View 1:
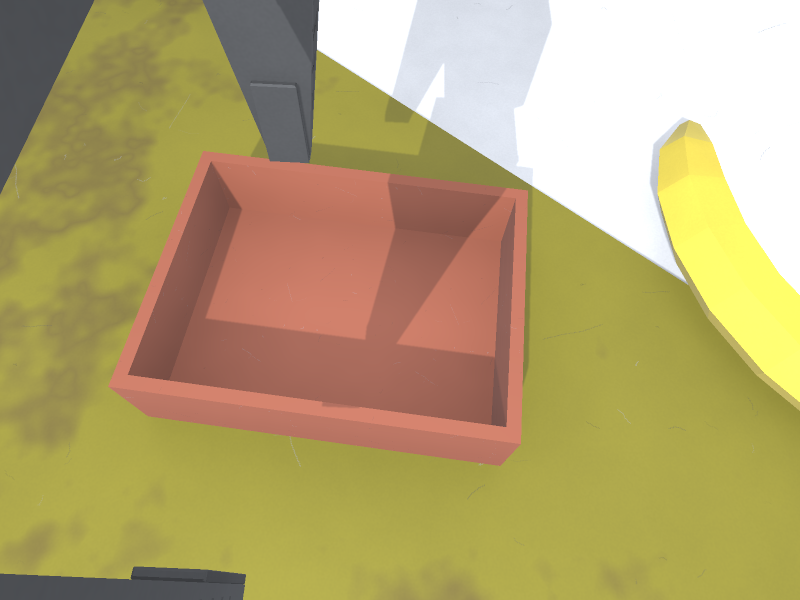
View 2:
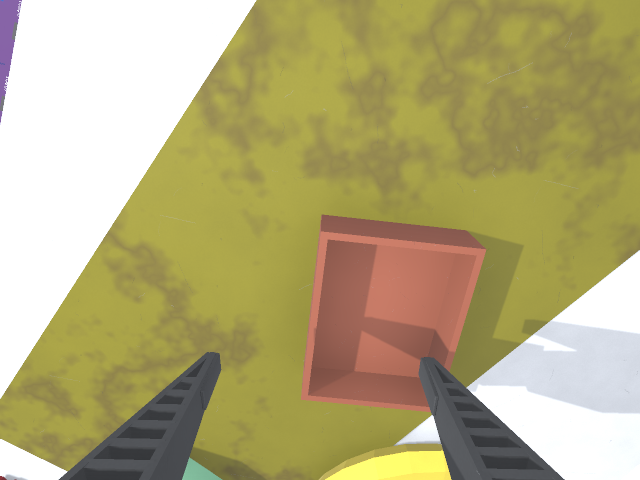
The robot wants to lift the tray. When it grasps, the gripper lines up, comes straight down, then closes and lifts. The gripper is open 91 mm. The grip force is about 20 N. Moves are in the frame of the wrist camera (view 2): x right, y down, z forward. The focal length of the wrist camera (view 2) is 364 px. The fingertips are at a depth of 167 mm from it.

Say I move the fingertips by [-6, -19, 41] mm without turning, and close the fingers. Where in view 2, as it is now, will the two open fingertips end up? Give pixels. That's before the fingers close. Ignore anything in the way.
[230, 303] and [389, 307]

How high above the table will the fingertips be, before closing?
24 mm

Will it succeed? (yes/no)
yes

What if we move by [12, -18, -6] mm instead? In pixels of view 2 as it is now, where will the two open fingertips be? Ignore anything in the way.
[243, 324] and [450, 328]

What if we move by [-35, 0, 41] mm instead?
[180, 337] and [338, 340]

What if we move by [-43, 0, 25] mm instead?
[151, 345] and [324, 349]

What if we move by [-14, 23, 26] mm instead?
[207, 387] and [378, 391]

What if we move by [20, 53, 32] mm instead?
[273, 438] and [439, 442]

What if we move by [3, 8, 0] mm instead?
[228, 377] and [426, 382]

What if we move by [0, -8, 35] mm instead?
[238, 325] and [401, 329]

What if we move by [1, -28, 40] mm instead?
[241, 289] and [401, 292]
